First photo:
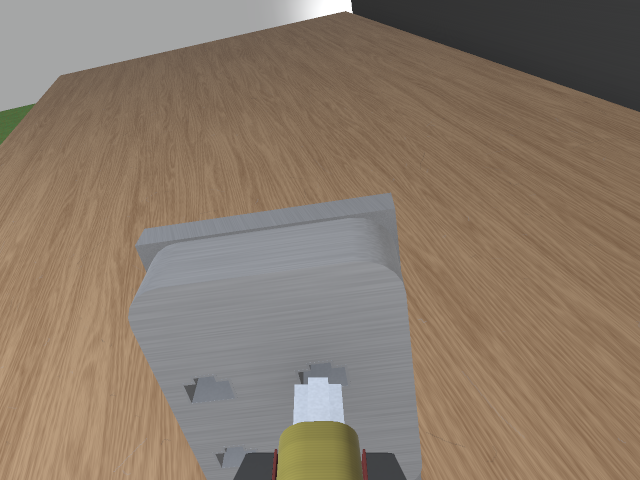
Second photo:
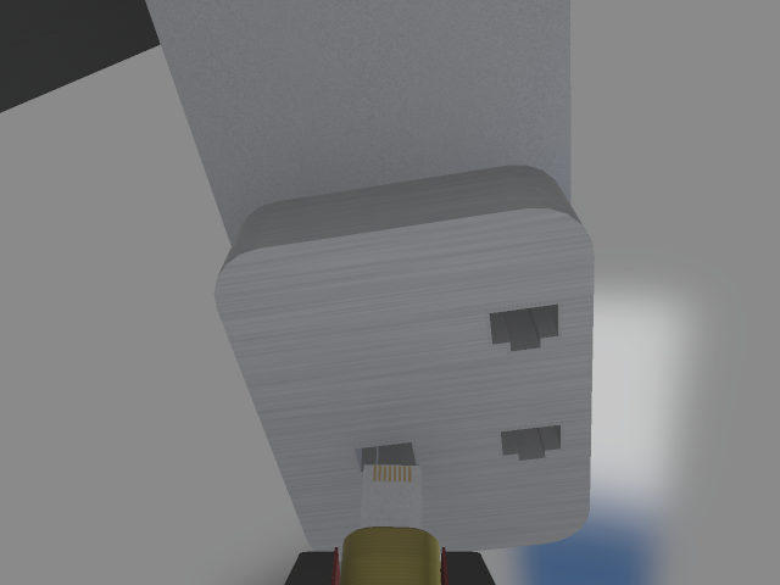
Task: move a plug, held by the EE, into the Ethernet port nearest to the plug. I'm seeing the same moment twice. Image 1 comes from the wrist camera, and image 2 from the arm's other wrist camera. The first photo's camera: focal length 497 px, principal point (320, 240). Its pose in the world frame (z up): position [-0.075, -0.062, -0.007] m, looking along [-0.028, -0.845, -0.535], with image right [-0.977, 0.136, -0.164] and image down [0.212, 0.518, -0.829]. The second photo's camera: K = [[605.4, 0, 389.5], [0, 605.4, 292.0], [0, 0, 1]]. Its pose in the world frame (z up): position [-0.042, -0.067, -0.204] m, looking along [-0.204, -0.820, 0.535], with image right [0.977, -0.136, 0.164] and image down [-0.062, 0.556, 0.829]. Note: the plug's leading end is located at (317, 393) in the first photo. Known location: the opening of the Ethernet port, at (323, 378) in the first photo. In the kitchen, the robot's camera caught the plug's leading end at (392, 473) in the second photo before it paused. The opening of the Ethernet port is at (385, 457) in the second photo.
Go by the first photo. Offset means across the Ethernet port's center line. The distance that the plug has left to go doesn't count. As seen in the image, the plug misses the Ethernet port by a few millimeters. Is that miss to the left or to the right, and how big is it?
To the left, 1.4 mm

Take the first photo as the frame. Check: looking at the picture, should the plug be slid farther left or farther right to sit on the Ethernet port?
Farther right

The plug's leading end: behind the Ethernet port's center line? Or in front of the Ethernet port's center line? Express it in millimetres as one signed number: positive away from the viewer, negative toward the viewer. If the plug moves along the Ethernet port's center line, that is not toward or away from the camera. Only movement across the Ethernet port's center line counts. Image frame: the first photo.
0.3

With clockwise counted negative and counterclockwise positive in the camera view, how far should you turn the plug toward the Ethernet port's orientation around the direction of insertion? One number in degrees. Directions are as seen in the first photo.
+9°

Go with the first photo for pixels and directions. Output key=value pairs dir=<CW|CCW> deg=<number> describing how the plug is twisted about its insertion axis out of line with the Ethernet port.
dir=CW deg=9

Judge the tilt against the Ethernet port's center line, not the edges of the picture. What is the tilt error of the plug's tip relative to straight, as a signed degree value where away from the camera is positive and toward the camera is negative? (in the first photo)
+7°

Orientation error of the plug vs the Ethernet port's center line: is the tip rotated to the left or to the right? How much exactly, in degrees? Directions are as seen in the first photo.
left, 1 deg
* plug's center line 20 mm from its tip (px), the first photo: (319, 459)
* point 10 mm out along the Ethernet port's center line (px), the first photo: (323, 410)
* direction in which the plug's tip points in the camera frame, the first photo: [-0.02, -0.43, 0.90]
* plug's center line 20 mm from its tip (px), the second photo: (390, 570)
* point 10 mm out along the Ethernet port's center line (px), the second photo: (385, 495)
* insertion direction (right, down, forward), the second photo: [0.00, -0.54, 0.84]
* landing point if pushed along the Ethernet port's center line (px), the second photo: (392, 456)
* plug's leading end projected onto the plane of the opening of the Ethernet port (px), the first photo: (318, 379)
